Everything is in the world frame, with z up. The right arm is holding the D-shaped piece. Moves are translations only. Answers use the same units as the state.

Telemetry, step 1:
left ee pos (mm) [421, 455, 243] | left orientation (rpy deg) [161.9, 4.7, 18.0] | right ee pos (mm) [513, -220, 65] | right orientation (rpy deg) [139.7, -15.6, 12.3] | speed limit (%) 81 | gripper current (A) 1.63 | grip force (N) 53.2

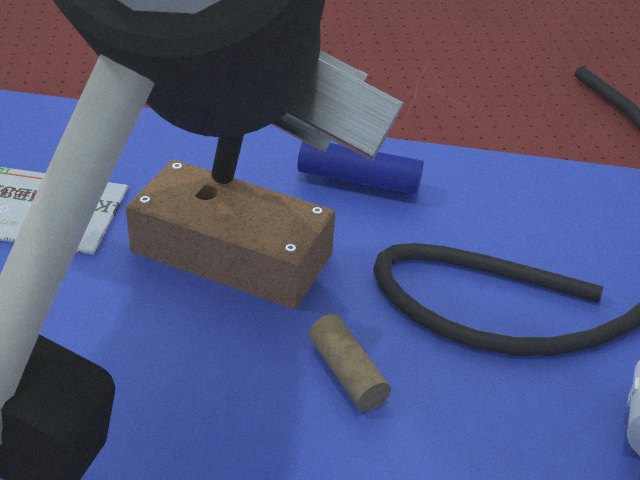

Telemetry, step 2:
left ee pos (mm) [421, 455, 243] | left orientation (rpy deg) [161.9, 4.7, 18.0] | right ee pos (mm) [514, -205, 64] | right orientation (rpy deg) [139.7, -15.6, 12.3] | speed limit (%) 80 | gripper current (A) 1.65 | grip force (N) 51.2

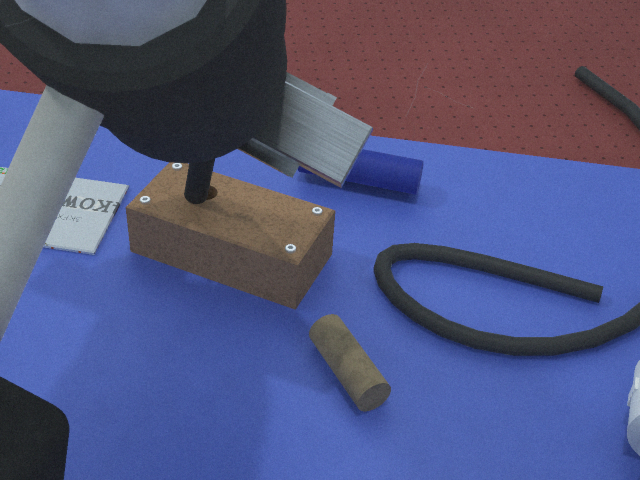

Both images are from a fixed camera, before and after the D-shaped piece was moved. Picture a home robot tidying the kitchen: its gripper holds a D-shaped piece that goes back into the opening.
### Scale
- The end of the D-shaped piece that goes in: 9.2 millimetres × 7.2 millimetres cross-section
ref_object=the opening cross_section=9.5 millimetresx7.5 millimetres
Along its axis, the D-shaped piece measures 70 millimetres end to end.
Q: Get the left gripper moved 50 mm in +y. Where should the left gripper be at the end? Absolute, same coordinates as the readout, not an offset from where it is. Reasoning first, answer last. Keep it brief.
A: Now at [421, 455, 243]
Move by [0, 50, 0]
x: 421 + 0 = 421
y: 455 + 50 = 505
z: 243 + 0 = 243
So: [421, 505, 243]

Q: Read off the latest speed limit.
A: 80%

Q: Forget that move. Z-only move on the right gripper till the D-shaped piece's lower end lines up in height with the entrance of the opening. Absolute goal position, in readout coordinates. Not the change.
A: [514, -205, 62]

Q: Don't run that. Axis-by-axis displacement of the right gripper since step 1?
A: [1, 15, -1]
